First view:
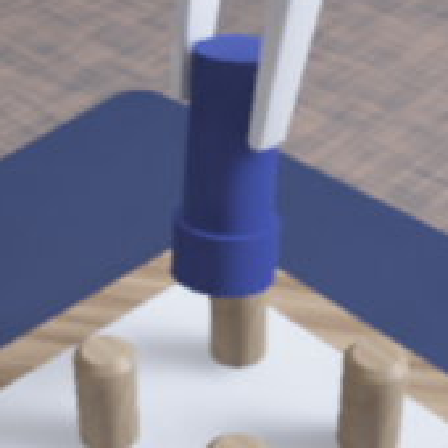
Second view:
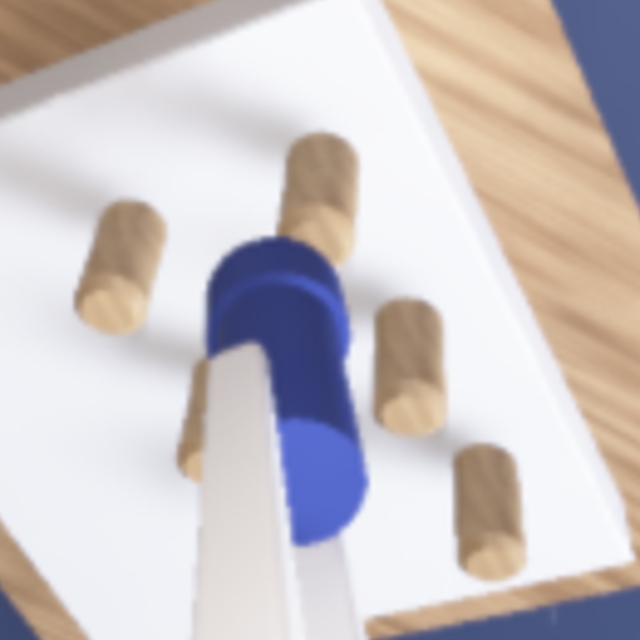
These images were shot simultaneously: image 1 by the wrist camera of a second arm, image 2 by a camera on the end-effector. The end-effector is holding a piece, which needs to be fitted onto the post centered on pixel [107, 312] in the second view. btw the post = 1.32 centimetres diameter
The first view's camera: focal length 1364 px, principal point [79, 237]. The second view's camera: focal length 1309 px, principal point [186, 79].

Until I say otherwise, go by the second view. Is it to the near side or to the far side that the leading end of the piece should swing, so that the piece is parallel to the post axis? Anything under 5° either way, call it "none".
Near side

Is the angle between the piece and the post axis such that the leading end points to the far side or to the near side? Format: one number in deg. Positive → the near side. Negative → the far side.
-13
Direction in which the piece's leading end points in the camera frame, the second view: [0.01, -0.31, 0.95]
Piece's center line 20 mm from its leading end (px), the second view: [280, 361]
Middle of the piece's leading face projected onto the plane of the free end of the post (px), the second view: [276, 279]
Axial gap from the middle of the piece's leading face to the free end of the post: 0.49 cm
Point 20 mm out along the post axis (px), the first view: [98, 274]
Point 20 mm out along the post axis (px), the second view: [82, 393]
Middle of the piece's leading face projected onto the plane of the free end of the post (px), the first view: [222, 292]

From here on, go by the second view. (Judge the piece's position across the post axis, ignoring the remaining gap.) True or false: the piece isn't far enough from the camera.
True

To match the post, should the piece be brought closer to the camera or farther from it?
Farther

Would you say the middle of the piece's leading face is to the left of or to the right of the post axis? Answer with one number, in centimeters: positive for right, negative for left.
2.63

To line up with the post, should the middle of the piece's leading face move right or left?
Left

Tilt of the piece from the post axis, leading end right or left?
Left

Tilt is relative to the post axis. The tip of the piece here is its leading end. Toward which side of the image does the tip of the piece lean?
Left
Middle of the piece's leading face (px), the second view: [273, 298]
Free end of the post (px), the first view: [103, 349]
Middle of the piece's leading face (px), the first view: [222, 274]

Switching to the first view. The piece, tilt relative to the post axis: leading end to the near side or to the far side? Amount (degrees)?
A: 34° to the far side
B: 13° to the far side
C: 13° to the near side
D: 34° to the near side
C

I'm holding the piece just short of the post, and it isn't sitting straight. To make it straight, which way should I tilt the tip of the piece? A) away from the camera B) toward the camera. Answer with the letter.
A

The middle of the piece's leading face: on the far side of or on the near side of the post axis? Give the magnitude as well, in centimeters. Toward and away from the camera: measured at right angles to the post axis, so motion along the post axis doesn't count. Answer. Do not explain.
Far side, 1.68 cm

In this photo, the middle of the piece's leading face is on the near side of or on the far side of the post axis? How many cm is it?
Far side, 1.68 cm
